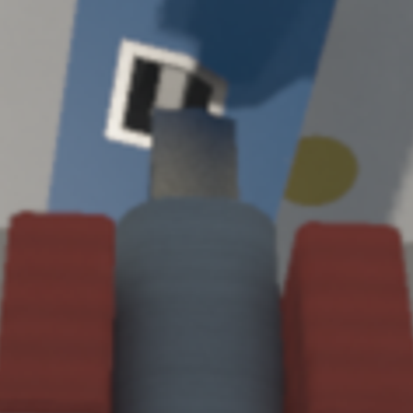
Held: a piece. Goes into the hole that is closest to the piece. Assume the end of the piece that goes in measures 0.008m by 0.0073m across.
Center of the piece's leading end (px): [192, 136]
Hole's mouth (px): [167, 102]
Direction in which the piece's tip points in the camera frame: [0.01, -0.78, 0.63]
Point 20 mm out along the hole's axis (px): [120, 233]
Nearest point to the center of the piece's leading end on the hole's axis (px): [156, 132]
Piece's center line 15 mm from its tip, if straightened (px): [159, 239]
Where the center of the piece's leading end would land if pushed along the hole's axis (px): [201, 106]
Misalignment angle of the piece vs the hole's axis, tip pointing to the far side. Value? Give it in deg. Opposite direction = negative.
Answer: -12.5
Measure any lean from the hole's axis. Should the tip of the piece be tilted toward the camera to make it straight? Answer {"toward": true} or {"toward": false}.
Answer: {"toward": false}
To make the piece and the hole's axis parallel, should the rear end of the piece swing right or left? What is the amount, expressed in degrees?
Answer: 14.2° left
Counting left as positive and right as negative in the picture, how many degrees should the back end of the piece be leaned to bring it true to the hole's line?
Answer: 14.2°
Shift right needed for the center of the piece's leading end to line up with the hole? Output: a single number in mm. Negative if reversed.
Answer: -3.1
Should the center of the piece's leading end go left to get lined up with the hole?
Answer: Yes
